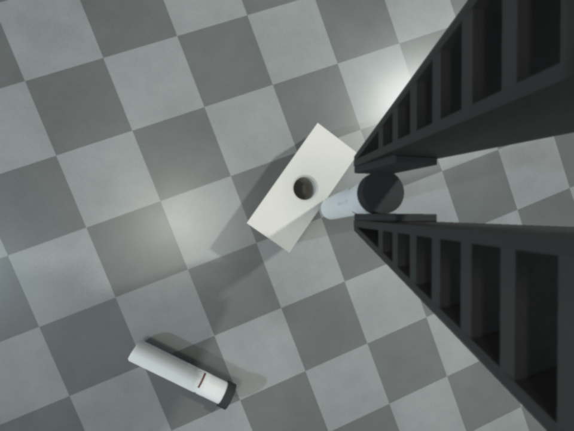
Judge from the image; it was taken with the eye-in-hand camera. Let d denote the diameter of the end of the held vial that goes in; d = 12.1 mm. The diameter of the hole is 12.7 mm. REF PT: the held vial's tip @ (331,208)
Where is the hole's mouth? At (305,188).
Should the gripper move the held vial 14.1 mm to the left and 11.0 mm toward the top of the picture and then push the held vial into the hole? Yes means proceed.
No. Tilt the held vial's back end 5 degrees toward the bottom of the picture, pivoting on its leading end. Then make that move, and slide it straight in.
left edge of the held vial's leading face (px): (321,208)
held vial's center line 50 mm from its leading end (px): (366,197)
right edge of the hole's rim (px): (316,188)
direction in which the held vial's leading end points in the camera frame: [-0.14, 0.06, 0.99]
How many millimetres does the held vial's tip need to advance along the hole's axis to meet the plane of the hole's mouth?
Unclear from nearly end-on: about 0 to 4 mm. A side view would help.
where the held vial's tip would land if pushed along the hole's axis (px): (330,208)
